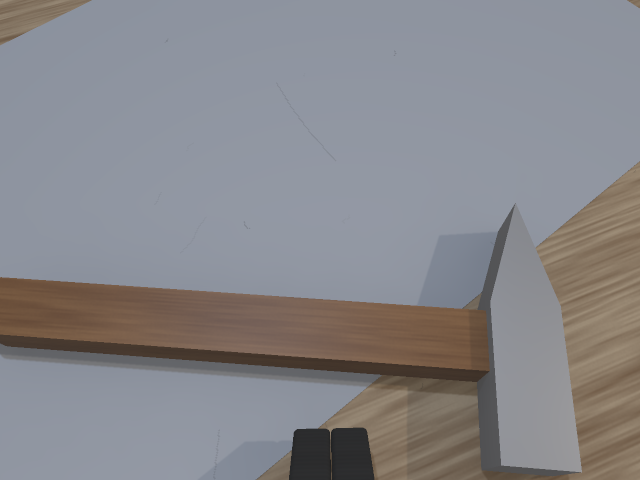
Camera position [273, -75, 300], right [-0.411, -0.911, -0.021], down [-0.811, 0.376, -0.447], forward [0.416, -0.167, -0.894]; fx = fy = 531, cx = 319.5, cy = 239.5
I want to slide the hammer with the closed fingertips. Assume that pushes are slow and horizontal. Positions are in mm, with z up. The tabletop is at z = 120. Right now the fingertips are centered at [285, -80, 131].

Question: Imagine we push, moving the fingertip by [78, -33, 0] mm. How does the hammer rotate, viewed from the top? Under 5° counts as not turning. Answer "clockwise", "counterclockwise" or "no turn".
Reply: clockwise

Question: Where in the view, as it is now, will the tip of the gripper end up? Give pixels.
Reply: [321, 207]
